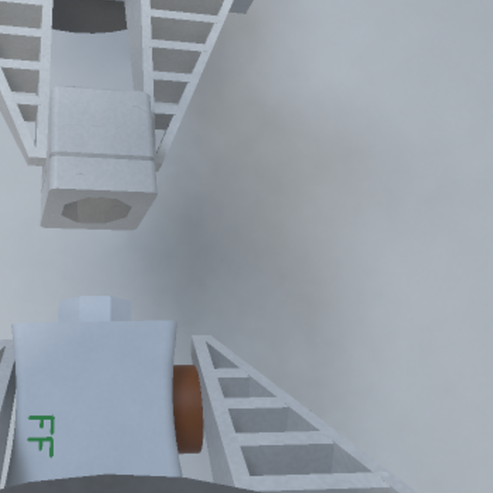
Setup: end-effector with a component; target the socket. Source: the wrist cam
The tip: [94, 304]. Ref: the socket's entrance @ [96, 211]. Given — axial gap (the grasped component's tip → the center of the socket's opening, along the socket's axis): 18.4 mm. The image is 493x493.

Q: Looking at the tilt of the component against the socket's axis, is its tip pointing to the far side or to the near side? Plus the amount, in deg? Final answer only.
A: near side, 1 degree
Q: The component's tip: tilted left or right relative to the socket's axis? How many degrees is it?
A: right, 1 degree
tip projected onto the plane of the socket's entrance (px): [93, 213]
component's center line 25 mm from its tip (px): [94, 454]
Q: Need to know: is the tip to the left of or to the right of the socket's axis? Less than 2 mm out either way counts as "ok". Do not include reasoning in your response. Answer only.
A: ok
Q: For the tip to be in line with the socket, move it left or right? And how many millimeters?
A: right, 0.6 mm
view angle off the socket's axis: 68 degrees
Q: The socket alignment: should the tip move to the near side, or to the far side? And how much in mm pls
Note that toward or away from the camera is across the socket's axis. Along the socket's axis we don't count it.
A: near side, 1.4 mm
